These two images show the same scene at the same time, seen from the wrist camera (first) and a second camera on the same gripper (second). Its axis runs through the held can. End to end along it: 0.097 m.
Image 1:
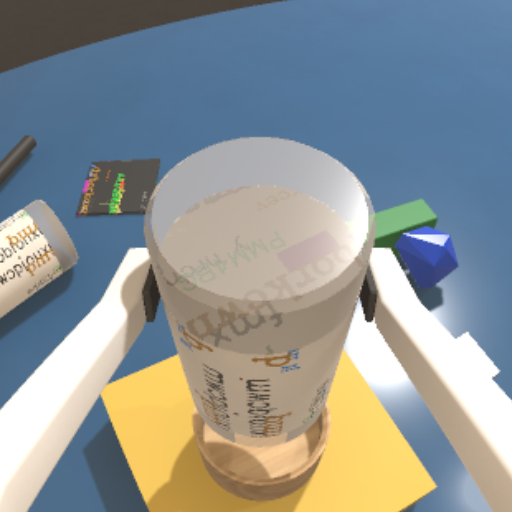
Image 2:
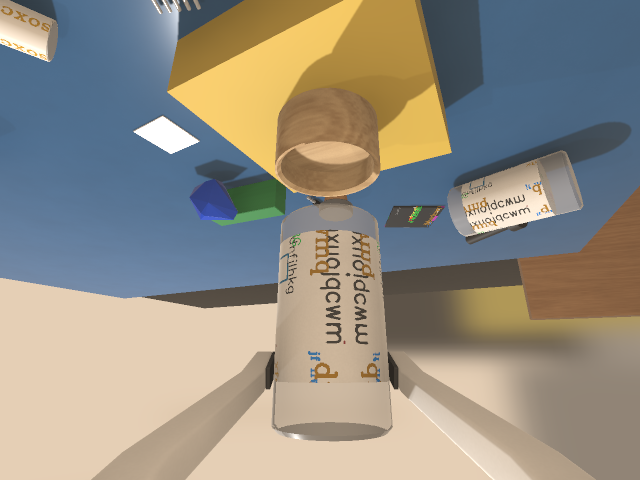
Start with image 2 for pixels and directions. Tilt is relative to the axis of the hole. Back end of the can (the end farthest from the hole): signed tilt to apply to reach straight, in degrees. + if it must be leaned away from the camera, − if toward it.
2.1°
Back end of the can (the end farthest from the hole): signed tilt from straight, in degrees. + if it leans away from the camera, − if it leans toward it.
-2.1°
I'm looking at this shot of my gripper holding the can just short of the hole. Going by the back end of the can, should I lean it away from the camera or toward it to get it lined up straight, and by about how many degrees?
Away from the camera, 2.1°
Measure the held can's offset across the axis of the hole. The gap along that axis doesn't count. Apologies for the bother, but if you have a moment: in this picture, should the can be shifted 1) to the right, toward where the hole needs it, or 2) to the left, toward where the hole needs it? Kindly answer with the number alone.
2
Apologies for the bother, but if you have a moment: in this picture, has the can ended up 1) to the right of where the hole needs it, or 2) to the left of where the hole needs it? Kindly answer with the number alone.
1
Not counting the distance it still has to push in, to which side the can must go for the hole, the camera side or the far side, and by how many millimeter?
To the camera side, 3 mm.
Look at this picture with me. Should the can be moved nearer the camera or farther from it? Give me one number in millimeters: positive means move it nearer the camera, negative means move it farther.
+3 mm
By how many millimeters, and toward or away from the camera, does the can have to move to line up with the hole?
3 mm toward the camera.
